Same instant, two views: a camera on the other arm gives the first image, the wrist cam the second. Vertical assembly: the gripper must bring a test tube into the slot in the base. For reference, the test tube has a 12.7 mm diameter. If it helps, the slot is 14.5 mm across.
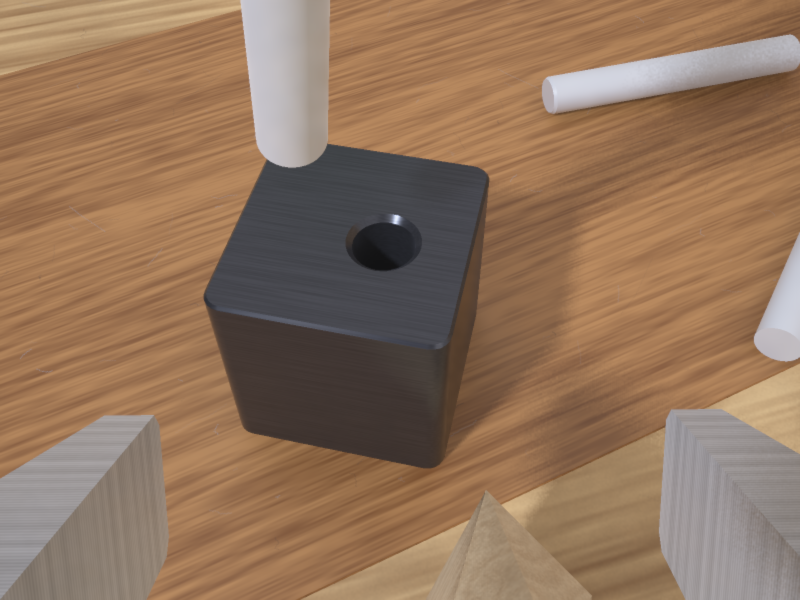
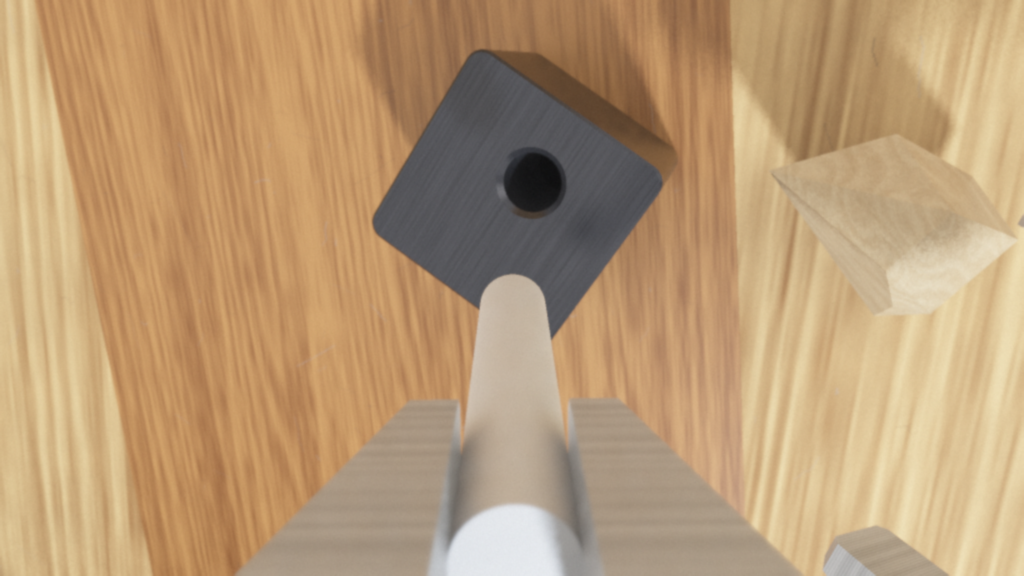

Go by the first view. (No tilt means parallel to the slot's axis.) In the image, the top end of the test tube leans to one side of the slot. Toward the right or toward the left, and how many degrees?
Toward the right, 4°
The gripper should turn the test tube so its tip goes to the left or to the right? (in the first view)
So the tip goes to the right.
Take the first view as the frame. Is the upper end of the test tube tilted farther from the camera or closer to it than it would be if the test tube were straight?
closer
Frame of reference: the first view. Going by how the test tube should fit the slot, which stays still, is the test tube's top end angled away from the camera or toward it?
The top end is angled 14 degrees toward the camera.
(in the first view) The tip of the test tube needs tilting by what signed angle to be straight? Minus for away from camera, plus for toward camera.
+14°
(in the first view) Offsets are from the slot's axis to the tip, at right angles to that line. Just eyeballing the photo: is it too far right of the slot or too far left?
It's too far left.
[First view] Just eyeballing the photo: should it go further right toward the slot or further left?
It should go further right.
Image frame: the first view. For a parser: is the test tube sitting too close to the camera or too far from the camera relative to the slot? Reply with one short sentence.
It is too close to the camera.
